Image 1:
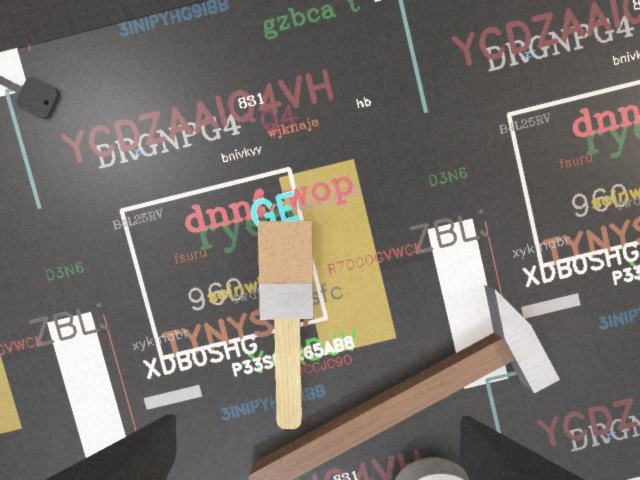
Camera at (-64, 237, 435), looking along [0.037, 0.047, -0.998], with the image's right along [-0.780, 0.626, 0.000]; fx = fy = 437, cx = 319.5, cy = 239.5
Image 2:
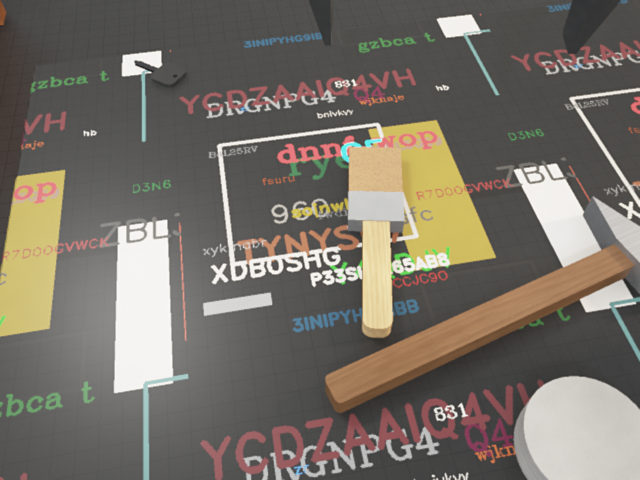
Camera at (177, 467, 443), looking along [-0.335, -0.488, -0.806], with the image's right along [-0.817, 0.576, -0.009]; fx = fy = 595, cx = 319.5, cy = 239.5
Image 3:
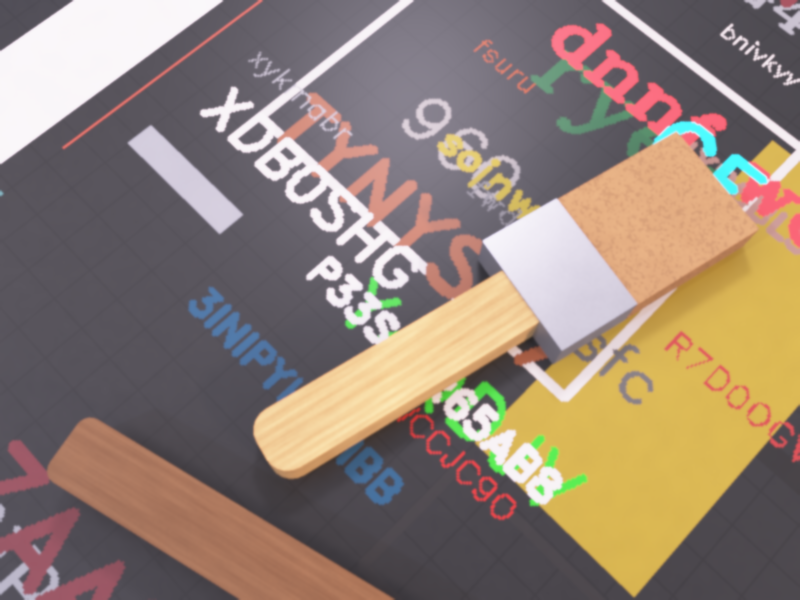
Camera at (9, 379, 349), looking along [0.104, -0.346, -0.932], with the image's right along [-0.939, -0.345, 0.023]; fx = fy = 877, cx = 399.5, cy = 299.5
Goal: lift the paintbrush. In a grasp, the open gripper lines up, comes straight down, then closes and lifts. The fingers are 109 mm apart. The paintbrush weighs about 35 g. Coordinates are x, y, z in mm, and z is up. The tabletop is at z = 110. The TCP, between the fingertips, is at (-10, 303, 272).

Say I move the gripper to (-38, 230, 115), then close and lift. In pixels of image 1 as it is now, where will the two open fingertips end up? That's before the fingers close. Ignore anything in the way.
(212, 227) and (361, 228)

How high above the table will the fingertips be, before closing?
5 mm

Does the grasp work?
Yes

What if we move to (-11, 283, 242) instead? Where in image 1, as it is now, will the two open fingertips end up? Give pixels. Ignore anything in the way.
(171, 365) and (413, 367)

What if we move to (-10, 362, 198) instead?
(287, 447) and (482, 449)

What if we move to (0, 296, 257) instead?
(159, 418) and (419, 420)

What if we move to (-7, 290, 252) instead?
(167, 392) and (422, 393)

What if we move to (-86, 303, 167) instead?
(326, 273) and (503, 275)

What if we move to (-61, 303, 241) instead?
(285, 331) and (526, 333)

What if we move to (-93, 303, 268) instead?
(345, 297) and (627, 299)
